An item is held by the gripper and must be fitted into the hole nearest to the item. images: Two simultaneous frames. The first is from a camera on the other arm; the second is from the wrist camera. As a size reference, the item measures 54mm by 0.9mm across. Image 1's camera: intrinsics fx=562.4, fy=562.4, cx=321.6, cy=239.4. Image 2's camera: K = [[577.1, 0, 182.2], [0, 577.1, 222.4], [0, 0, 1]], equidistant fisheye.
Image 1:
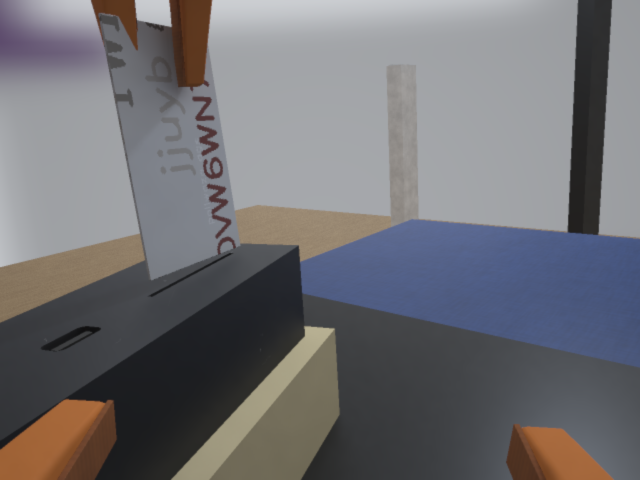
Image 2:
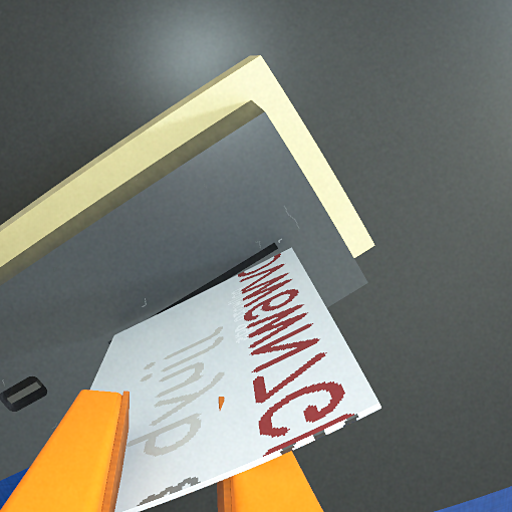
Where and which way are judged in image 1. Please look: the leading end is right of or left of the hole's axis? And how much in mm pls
2 mm right

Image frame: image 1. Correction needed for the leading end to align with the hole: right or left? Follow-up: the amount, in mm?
2 mm left
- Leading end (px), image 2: (201, 294)
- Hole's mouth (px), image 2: (190, 297)
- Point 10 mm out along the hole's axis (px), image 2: (189, 313)

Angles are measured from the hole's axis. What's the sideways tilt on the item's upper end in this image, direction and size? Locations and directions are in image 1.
Left, 3.4°

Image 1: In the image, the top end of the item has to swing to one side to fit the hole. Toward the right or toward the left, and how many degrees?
Toward the right, 3.4°
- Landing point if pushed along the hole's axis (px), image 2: (201, 290)
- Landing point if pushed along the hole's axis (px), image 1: (200, 269)
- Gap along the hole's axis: 3 mm
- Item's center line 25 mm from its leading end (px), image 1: (188, 196)

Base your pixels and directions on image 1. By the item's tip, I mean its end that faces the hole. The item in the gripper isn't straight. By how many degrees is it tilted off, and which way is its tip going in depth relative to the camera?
4.9°, tip toward the camera

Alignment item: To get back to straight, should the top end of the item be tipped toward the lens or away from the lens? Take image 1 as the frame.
The top end should be tipped 4.9° toward the lens.
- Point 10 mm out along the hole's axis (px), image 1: (192, 246)

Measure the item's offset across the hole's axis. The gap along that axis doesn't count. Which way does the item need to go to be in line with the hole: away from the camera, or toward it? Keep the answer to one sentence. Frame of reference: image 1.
It needs to go toward the camera.

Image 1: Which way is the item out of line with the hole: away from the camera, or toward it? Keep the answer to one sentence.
It is out of line away from the camera.
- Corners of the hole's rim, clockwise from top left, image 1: (147, 296), (228, 253), (233, 253), (152, 296)
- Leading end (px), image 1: (199, 261)
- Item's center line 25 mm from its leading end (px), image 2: (199, 327)

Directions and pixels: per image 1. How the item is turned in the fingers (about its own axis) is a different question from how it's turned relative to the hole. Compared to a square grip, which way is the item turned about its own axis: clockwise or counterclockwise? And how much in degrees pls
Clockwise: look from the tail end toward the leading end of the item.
31.5° counterclockwise
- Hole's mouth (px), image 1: (195, 272)

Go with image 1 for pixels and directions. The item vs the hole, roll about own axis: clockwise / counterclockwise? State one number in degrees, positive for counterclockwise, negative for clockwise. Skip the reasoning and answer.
-5.3

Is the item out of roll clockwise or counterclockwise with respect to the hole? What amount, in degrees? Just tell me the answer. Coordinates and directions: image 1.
5.3° clockwise
